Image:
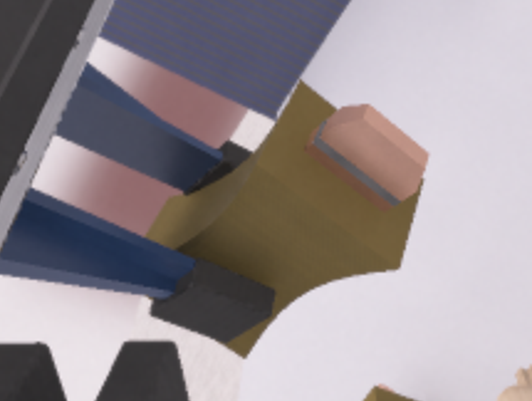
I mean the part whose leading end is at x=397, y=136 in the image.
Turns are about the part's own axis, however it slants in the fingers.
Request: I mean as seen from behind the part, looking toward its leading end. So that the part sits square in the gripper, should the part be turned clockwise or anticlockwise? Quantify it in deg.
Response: Clockwise, 12°
